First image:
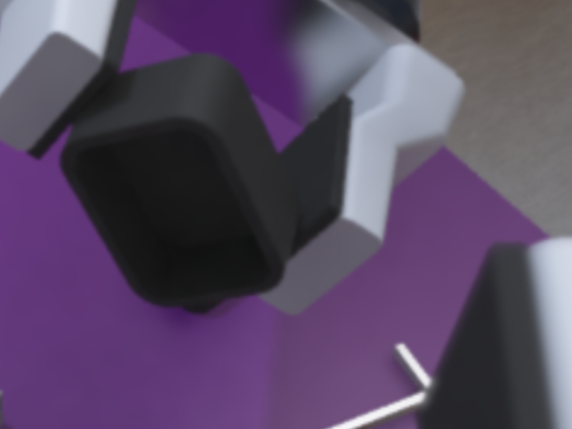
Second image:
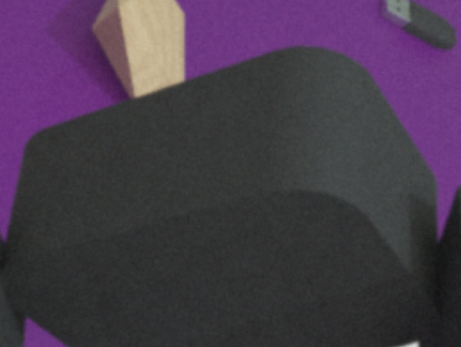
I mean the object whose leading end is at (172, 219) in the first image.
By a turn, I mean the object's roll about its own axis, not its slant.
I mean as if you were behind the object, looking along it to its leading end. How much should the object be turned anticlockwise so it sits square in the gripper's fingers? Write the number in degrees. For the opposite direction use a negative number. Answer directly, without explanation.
-30
